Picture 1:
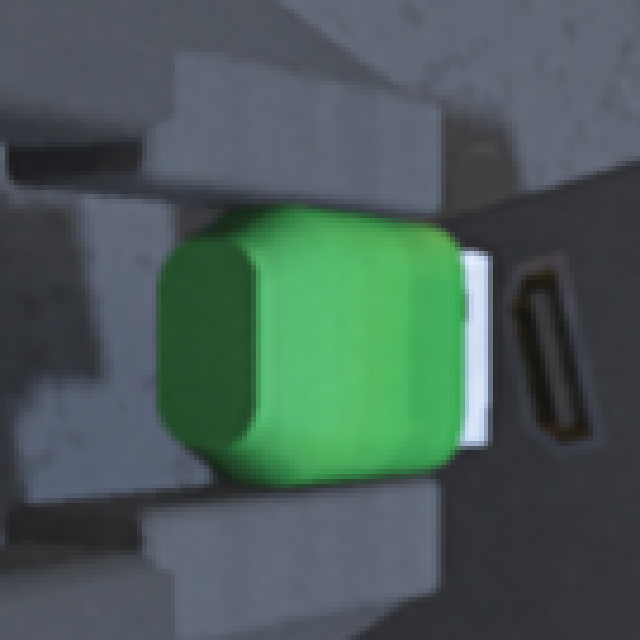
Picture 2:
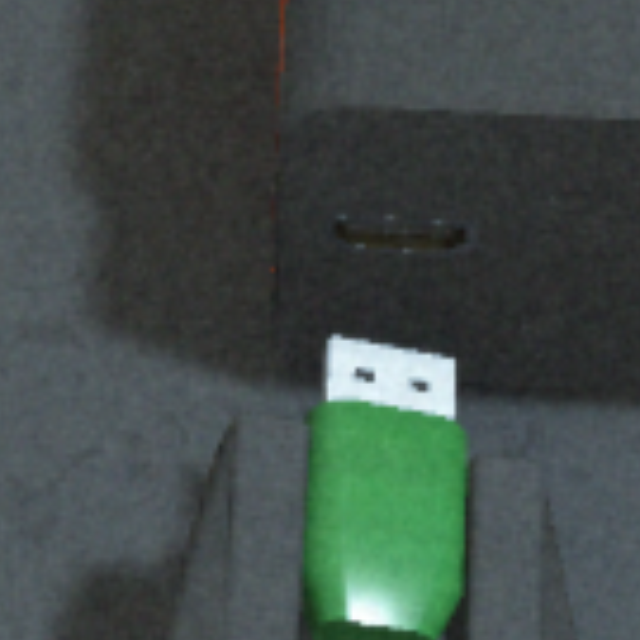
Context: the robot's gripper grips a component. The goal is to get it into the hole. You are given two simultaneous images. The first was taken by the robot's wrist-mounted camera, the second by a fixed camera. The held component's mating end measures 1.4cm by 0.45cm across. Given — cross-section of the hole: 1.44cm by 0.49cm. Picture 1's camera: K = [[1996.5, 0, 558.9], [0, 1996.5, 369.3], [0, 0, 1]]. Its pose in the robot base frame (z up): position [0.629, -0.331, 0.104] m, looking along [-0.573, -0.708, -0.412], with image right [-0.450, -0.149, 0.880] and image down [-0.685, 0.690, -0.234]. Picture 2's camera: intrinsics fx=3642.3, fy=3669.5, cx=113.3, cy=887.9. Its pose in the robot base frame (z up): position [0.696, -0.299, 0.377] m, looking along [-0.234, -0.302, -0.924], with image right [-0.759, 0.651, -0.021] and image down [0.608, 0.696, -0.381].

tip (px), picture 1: [462, 349]
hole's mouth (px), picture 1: [548, 358]
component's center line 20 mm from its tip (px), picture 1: [328, 346]
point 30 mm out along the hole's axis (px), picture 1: [361, 359]
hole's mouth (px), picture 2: [400, 236]
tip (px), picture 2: [387, 356]
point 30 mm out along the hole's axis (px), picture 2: [388, 480]
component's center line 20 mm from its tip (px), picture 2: [379, 519]
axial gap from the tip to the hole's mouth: 15 mm
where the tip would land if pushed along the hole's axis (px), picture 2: [393, 235]
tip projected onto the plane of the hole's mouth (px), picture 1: [547, 349]

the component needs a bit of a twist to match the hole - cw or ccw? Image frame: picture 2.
ccw

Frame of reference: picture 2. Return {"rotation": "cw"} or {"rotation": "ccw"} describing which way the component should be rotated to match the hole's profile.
{"rotation": "ccw"}

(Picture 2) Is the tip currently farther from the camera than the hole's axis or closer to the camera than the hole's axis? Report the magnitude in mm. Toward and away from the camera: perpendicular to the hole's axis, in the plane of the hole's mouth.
0 mm

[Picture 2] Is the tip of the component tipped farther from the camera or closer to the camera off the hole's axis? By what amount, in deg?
2 deg farther
